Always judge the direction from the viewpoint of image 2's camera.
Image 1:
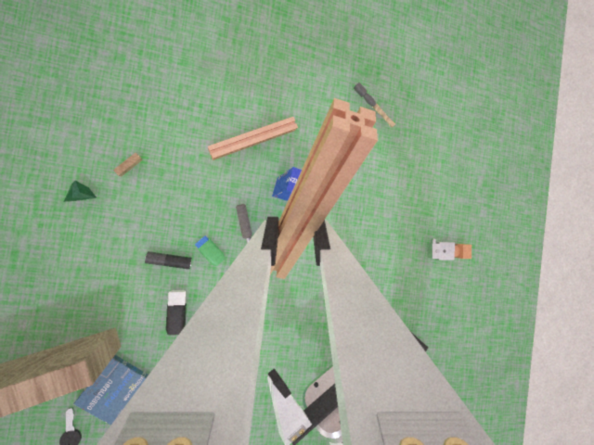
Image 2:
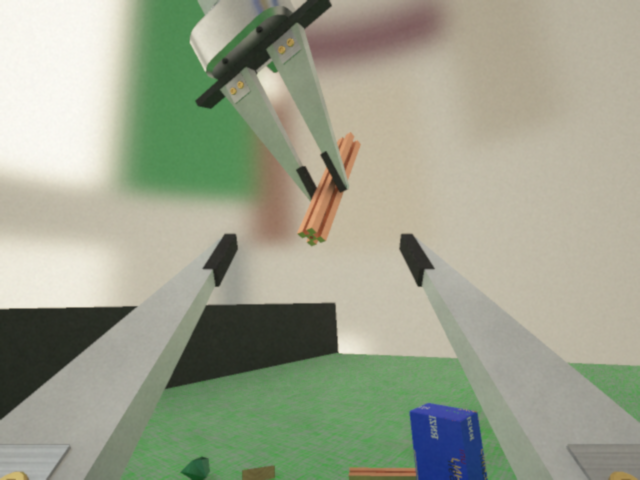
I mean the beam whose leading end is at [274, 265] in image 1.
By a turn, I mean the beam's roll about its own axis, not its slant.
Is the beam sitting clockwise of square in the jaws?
No
